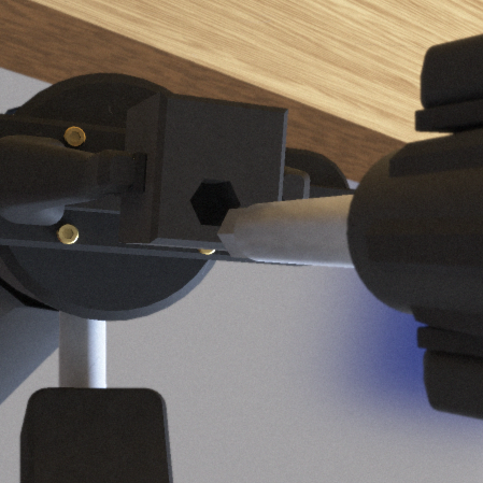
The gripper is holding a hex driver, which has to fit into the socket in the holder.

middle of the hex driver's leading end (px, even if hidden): (242, 232)
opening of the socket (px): (215, 202)
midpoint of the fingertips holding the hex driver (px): (440, 229)
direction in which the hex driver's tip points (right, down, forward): [-0.38, -0.03, 0.92]
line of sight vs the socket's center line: 16.3 degrees
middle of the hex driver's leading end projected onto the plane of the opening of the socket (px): (214, 232)

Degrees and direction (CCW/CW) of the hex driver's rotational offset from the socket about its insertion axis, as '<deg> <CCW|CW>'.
7.2 CCW

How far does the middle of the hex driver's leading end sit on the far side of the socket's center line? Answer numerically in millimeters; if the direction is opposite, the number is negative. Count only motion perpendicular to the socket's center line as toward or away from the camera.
-0.5
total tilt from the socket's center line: 0.0 degrees
